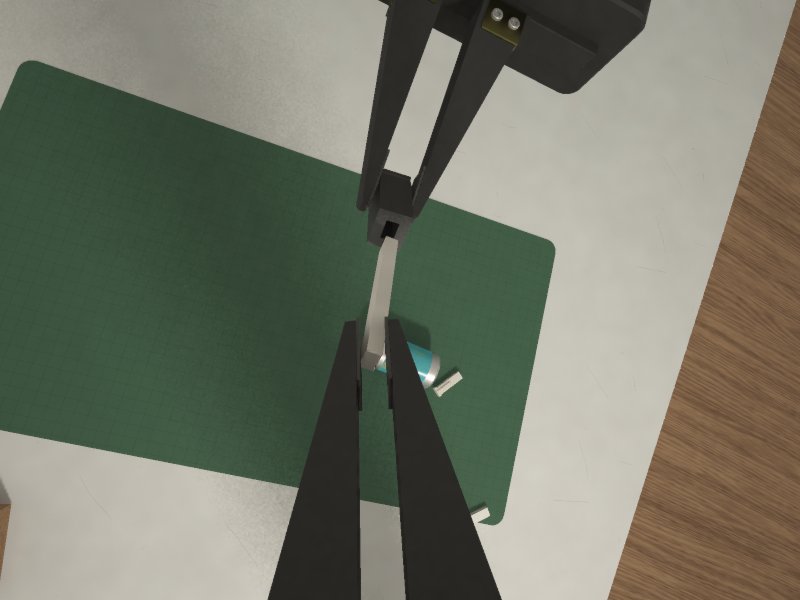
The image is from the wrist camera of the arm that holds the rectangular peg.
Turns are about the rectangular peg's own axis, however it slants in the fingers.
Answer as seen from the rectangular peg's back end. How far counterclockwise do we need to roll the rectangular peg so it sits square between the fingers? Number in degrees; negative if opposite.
21
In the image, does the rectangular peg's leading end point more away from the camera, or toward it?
Away
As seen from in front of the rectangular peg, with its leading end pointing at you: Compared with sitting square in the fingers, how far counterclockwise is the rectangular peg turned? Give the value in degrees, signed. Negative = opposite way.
21
